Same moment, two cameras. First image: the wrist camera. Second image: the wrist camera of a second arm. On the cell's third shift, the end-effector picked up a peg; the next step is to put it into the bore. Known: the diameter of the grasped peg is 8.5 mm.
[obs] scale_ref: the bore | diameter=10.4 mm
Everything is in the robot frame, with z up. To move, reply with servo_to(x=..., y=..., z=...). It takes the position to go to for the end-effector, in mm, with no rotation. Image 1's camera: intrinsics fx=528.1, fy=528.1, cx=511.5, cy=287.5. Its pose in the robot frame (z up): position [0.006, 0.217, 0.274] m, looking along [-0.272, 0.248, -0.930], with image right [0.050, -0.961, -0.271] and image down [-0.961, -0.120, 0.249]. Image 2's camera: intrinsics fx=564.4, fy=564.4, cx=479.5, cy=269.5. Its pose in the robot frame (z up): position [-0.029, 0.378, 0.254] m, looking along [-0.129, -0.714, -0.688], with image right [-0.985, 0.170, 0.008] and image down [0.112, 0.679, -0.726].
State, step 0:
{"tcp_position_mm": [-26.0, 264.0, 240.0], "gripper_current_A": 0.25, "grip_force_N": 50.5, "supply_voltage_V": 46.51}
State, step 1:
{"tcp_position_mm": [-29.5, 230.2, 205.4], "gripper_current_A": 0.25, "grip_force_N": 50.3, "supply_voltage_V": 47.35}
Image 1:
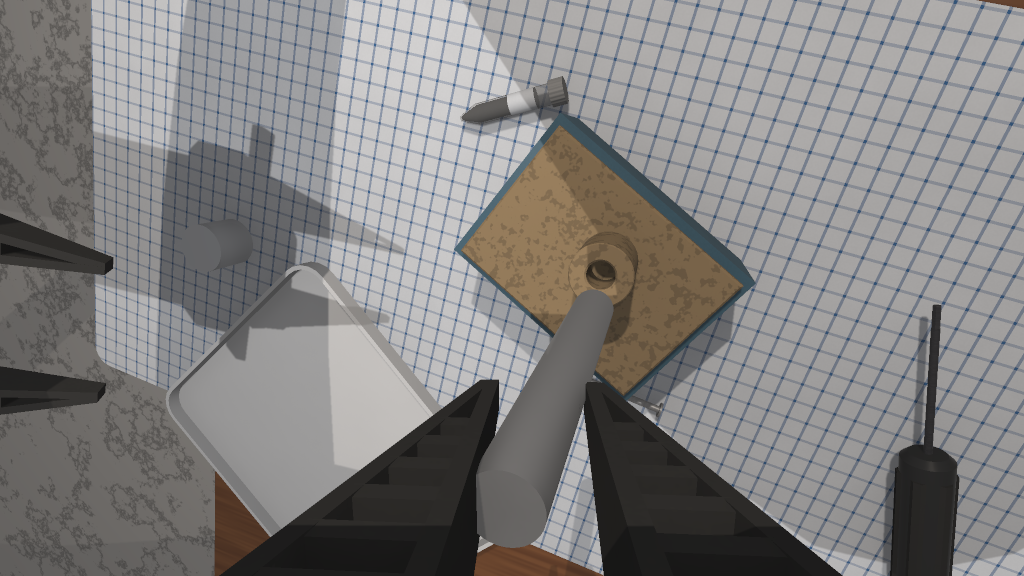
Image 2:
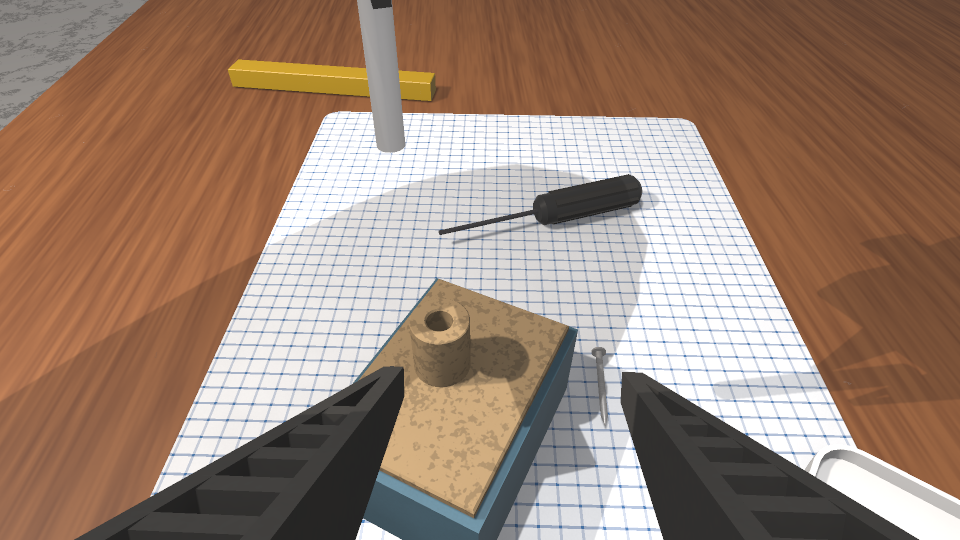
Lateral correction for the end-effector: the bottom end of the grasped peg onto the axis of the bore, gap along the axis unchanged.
servo_to(x=-40.3, y=236.1, z=205.4)
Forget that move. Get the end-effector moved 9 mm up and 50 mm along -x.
servo_to(x=-79.5, y=230.2, z=214.4)
